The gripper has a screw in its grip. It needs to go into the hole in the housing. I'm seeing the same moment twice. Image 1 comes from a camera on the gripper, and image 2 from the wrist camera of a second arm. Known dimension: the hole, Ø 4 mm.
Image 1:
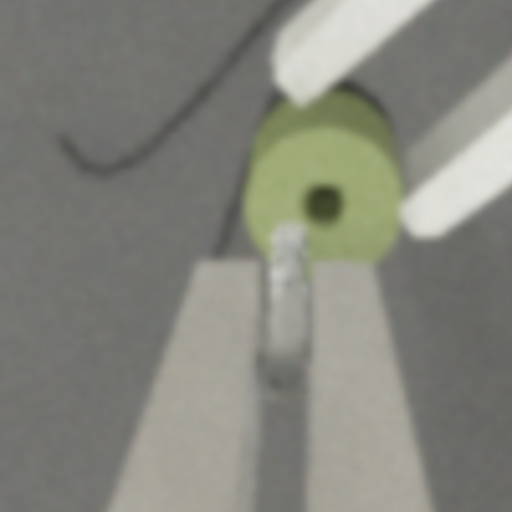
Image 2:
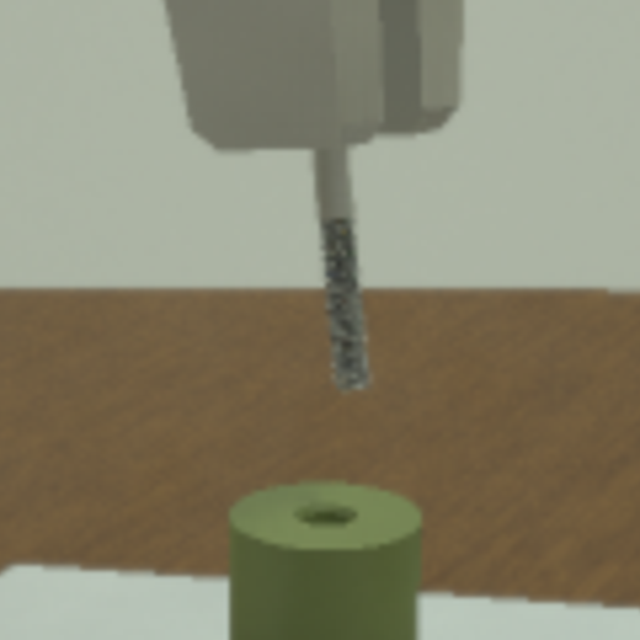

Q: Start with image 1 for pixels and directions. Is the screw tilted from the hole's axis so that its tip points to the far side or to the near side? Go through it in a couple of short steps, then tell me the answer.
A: If it were straight, the screw would be seen about 17° from end-on
It's seen about 26° from end-on
Its tail end leans 26 - 17 = 9° to the far side, so its tip points to the near side
Answer: near side
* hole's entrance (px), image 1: [324, 205]
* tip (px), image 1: [290, 236]
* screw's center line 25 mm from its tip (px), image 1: [284, 373]
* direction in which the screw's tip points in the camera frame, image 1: [-0.01, -0.25, 0.97]
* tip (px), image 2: [352, 387]
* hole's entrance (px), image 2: [325, 514]
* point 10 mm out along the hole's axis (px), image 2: [328, 392]
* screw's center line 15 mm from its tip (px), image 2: [334, 198]
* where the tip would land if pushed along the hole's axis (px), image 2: [350, 505]
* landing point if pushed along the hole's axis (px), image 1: [292, 206]
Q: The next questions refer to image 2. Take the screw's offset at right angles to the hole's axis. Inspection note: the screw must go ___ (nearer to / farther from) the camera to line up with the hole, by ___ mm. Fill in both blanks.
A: Nearer to, 2.4 mm
